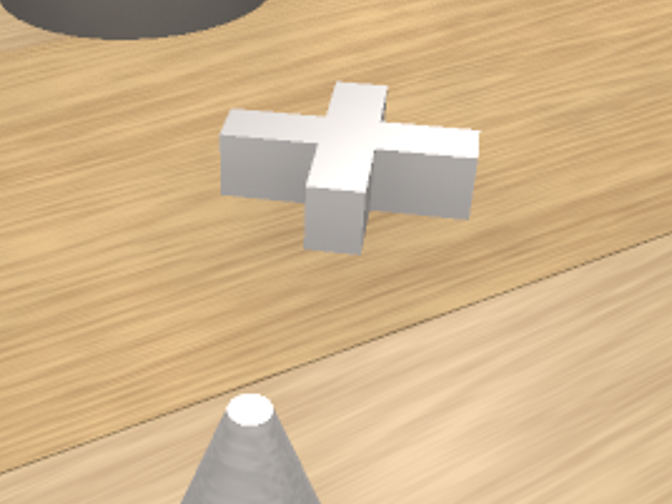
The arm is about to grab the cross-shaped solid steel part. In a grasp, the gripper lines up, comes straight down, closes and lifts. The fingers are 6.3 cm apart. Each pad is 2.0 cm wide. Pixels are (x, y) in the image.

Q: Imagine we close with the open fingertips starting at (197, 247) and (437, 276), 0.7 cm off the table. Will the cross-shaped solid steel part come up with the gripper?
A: No
